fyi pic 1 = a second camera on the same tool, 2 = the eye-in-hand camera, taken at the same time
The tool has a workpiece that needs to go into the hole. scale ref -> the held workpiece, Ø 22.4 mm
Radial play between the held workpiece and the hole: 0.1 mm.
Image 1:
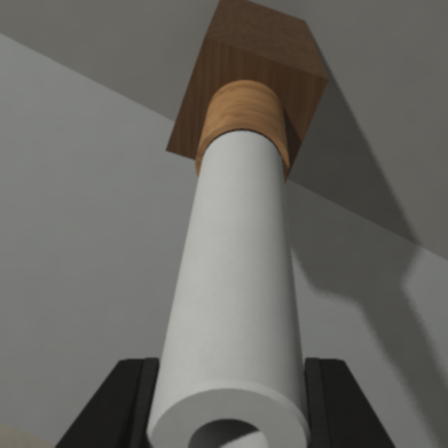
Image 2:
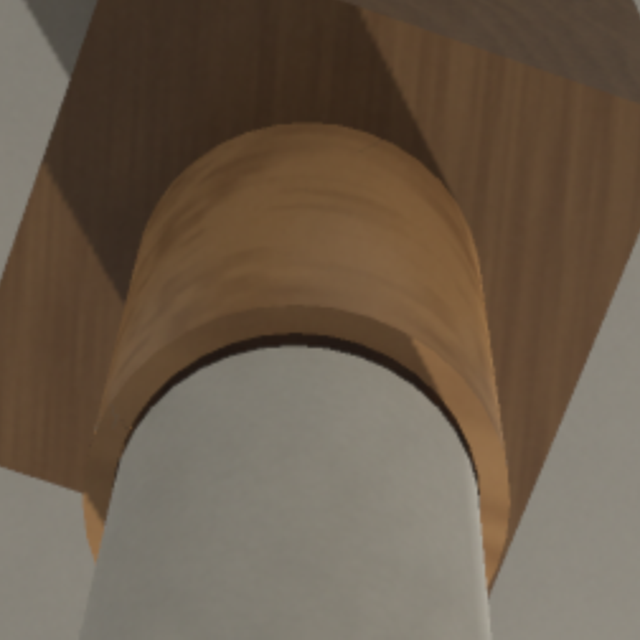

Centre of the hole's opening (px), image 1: [242, 165]
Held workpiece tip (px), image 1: [242, 167]
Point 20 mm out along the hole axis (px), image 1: [239, 208]
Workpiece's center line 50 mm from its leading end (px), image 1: [235, 312]
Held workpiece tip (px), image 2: [295, 517]
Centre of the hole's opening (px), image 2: [296, 503]
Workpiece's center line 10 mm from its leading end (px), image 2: [289, 605]
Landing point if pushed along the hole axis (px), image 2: [296, 505]
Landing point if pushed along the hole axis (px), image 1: [242, 165]
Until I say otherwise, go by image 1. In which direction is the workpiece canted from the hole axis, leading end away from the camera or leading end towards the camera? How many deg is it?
0.0°
